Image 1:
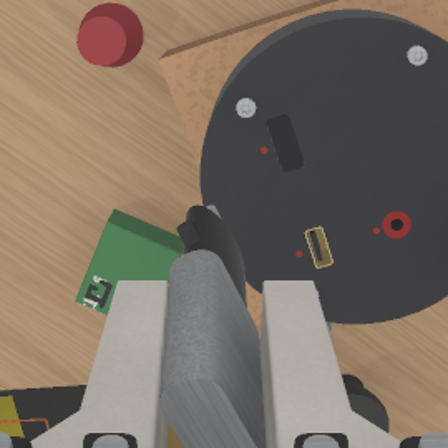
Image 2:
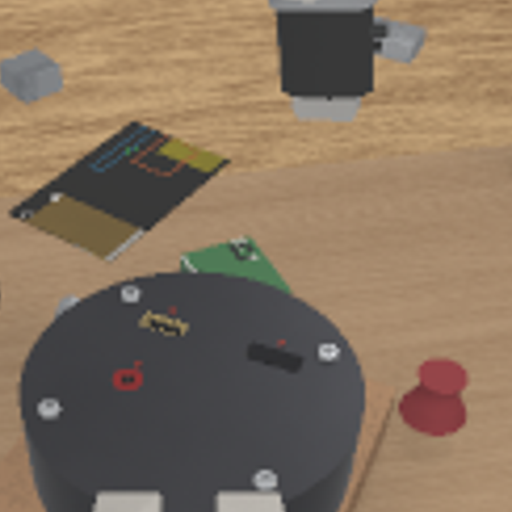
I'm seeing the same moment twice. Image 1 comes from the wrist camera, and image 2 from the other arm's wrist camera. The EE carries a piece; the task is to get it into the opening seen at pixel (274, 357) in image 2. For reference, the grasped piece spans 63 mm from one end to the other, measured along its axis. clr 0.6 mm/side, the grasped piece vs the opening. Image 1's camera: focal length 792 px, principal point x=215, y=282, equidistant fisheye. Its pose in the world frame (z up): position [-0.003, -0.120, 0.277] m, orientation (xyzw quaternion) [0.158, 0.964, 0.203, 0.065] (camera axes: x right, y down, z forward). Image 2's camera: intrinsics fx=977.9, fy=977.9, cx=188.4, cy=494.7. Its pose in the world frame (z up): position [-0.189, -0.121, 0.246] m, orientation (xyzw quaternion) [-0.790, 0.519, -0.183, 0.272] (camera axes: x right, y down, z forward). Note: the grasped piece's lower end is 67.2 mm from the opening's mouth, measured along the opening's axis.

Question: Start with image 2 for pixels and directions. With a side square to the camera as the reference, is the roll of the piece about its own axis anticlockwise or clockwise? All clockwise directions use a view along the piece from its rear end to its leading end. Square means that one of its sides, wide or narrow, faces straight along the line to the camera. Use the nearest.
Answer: Clockwise
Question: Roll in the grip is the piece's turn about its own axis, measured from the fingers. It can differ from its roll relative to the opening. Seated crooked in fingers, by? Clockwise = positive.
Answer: -24.3°
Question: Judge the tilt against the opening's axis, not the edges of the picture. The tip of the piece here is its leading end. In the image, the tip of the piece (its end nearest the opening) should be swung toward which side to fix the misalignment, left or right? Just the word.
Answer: left
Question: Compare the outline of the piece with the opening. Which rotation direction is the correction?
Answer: Clockwise
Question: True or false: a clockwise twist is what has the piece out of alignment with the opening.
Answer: False
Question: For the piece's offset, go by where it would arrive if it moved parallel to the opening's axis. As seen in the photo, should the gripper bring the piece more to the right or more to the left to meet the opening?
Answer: It should bring it more to the left.
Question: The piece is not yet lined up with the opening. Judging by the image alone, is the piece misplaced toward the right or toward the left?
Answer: Toward the right
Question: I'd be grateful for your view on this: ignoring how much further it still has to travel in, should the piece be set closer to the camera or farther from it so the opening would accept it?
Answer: closer
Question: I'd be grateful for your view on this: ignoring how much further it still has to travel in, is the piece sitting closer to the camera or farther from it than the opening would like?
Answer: farther
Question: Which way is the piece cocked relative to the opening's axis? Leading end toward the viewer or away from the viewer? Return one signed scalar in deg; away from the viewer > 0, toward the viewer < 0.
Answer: -1.8
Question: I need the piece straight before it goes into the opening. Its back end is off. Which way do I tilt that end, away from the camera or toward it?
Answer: Toward the camera.
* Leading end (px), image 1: x=215, y=234
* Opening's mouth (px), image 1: x=285, y=143
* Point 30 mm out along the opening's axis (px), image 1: x=287, y=172
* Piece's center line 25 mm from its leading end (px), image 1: x=215, y=298
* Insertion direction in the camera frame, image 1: [0.06, -0.41, 0.91]
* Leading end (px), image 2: x=327, y=114
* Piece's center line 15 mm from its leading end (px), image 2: x=325, y=53
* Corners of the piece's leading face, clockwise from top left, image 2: x=302, y=108, x=357, y=110, x=352, y=121, x=297, y=119
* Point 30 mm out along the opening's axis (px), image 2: x=282, y=274
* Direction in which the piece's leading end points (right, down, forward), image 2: [0.14, 0.65, 0.74]
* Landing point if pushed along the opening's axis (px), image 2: x=300, y=324
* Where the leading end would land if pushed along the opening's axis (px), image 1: x=229, y=152
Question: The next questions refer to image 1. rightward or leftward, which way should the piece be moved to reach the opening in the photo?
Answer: rightward
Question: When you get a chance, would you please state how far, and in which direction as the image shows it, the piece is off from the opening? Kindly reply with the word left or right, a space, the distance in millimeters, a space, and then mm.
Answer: left 16.2 mm
